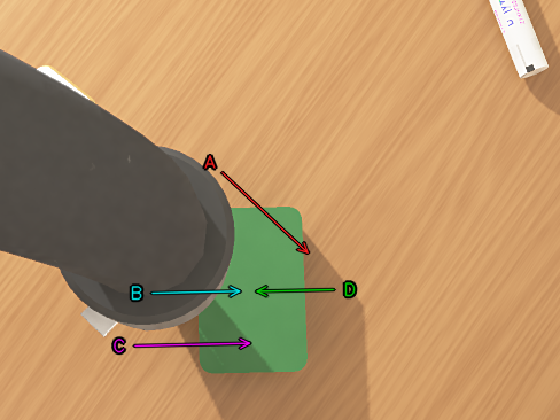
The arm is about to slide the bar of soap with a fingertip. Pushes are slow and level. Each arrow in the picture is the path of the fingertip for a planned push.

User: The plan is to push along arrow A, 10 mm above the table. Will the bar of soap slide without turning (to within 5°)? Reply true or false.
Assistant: false
